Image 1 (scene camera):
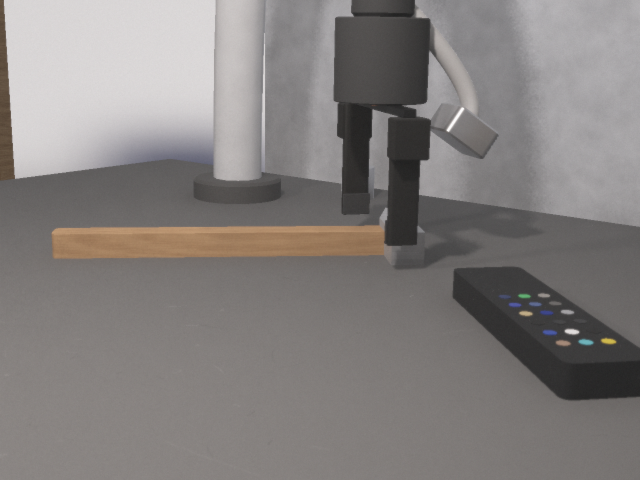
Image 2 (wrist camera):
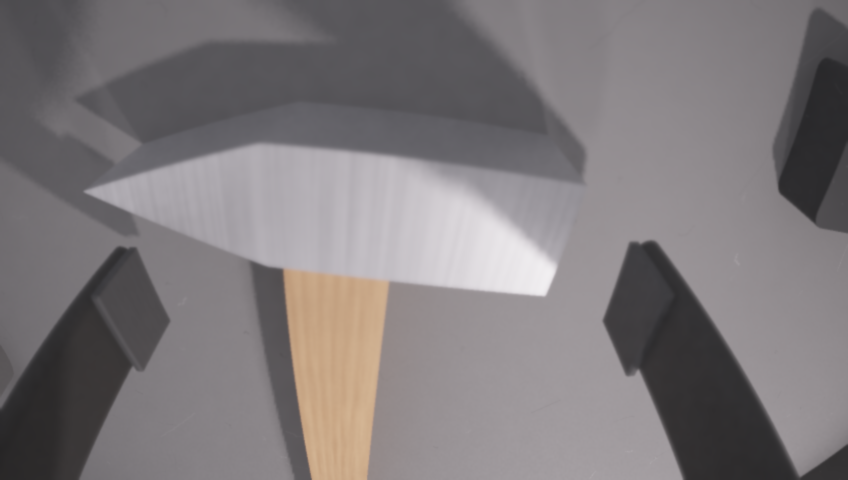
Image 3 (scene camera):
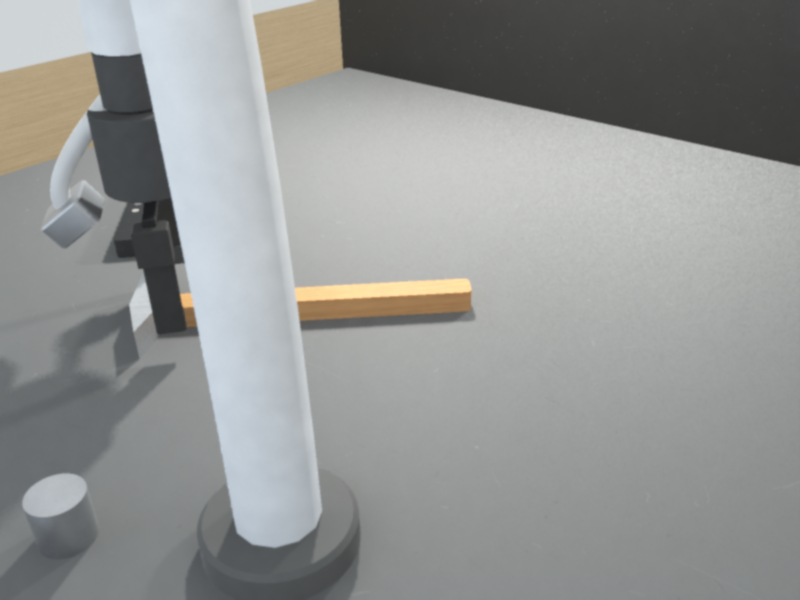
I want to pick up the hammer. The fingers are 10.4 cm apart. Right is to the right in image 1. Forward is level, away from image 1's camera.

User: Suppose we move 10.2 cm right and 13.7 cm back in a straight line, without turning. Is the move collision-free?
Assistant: No.
